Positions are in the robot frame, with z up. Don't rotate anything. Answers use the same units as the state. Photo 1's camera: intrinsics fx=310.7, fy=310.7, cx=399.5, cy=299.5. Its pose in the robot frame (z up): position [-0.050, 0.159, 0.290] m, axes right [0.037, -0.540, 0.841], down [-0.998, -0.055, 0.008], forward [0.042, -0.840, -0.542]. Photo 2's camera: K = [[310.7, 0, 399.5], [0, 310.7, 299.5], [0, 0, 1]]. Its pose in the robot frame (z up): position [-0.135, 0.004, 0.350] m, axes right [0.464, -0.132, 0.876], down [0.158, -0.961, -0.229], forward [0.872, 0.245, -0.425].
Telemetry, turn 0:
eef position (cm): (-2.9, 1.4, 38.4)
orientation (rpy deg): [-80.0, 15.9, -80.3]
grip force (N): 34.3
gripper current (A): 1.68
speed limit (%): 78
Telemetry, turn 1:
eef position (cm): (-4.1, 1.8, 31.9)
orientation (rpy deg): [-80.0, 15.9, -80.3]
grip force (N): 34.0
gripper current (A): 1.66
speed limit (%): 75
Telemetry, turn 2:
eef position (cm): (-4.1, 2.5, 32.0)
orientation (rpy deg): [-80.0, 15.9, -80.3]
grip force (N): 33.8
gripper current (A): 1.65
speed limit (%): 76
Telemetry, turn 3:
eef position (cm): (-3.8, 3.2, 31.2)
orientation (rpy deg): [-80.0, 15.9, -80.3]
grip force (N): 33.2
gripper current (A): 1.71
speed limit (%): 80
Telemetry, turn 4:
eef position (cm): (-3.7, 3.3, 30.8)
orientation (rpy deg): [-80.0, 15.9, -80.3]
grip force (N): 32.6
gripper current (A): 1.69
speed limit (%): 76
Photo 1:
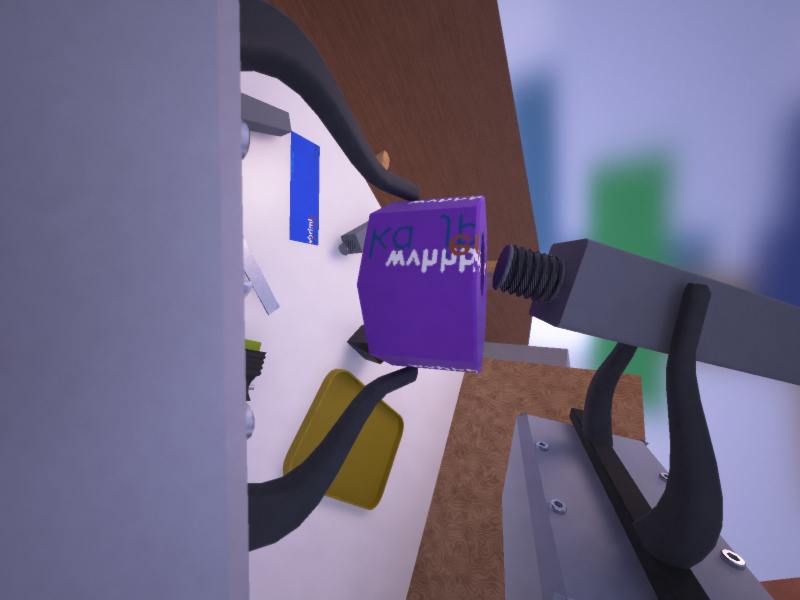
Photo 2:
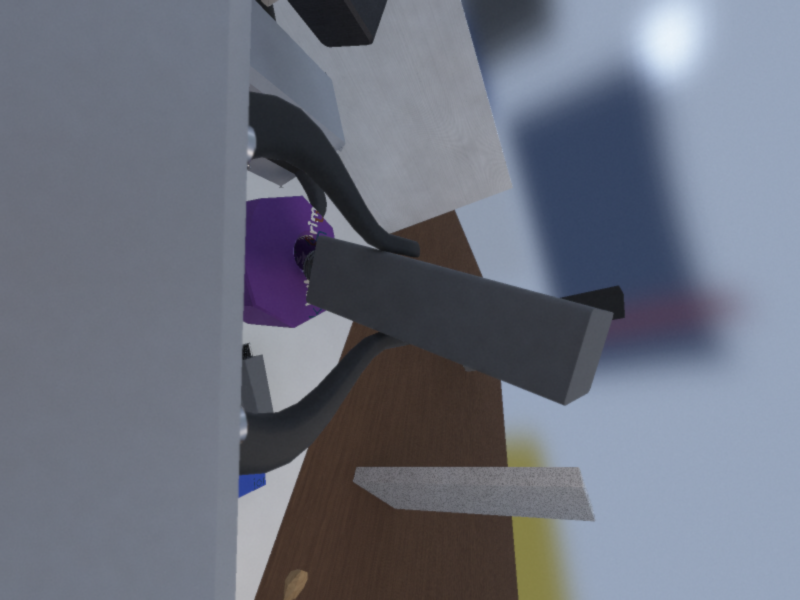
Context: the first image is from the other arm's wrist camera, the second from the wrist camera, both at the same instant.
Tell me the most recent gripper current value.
1.69 A
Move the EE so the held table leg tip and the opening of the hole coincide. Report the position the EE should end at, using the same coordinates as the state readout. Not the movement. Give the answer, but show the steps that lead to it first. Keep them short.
Now at (-3.7, 3.3, 30.8)
Move by (0.0, 0.7, -0.4)
x: -3.7 + 0.0 = -3.7
y: 3.3 + 0.7 = 4.0
z: 30.8 - 0.4 = 30.4
So: (-3.7, 4.0, 30.4)
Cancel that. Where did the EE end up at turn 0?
(-2.9, 1.4, 38.4)
